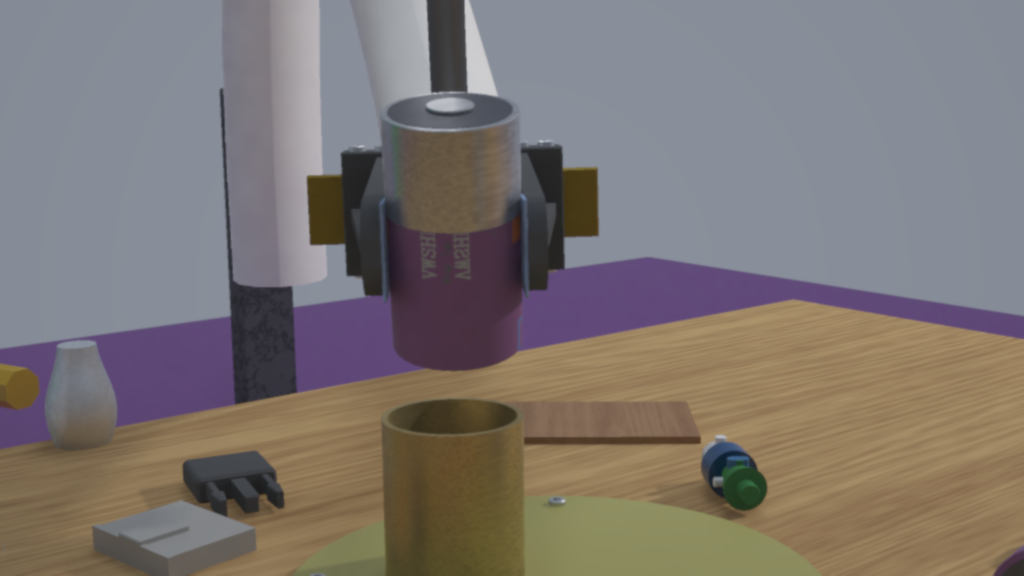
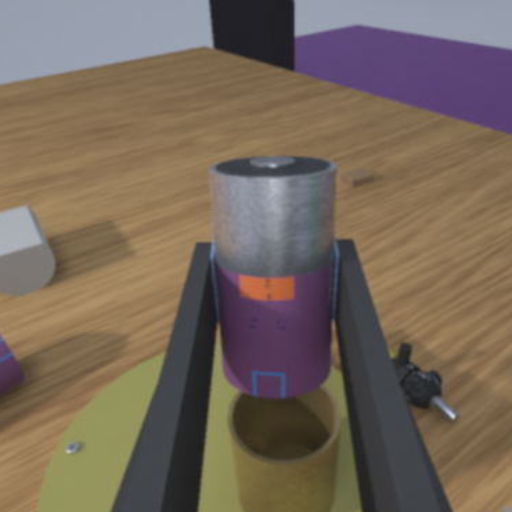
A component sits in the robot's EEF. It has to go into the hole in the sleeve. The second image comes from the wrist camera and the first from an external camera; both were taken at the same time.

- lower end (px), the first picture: [457, 342]
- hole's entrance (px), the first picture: [452, 415]
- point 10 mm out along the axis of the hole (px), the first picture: [451, 378]
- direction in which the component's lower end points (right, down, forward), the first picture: [0.01, 0.91, 0.40]
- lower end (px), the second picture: [276, 366]
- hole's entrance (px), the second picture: [283, 414]
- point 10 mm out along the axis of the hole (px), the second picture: [283, 393]
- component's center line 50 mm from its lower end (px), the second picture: [273, 206]
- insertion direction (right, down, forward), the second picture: [0.05, 0.81, 0.59]
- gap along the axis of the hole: 20 mm
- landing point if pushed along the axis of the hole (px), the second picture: [278, 408]
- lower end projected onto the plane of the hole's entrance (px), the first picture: [459, 418]

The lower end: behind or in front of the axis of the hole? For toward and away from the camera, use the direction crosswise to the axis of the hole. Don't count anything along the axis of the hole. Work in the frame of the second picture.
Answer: behind

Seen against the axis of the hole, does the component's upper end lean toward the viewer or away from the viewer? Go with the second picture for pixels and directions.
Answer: away

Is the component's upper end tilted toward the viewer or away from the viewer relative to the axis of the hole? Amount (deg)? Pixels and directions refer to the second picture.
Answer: away, 14°

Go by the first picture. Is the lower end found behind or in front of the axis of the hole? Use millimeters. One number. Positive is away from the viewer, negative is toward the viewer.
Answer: -2

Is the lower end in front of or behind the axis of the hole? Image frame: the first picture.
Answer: in front

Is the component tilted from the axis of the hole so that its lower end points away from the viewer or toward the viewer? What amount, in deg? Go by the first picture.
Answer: away, 14°

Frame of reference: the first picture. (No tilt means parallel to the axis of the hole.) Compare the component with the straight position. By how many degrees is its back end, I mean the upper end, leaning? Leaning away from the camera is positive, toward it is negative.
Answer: -14°
